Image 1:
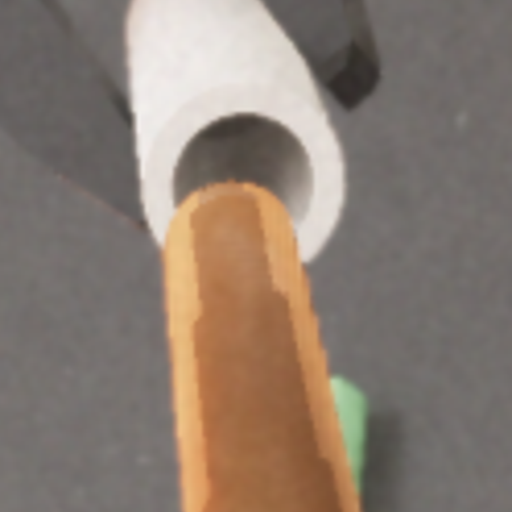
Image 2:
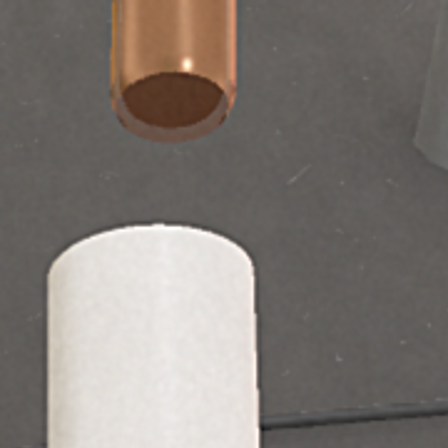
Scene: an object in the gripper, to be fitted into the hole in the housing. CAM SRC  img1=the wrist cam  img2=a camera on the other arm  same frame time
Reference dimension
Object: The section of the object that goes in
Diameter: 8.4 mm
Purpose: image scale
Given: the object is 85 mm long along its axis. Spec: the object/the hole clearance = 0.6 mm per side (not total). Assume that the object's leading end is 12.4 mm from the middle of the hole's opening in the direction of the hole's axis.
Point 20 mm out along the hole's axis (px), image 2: [145, 12]
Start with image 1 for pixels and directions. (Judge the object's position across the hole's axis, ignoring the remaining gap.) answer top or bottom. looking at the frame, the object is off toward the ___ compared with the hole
bottom
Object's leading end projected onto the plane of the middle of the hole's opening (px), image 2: [175, 277]
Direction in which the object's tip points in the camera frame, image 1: [0.02, -0.51, 0.86]
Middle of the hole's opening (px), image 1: [242, 185]
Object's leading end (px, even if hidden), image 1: [229, 244]
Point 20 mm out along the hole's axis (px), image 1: [261, 261]
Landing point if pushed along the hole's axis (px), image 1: [220, 198]
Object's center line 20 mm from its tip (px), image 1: [246, 351]
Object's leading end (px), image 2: [172, 108]
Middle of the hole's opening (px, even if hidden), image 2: [150, 279]
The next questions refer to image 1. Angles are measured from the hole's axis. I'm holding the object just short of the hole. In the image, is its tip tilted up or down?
Up
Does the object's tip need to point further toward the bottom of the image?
Yes
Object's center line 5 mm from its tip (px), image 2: [173, 44]
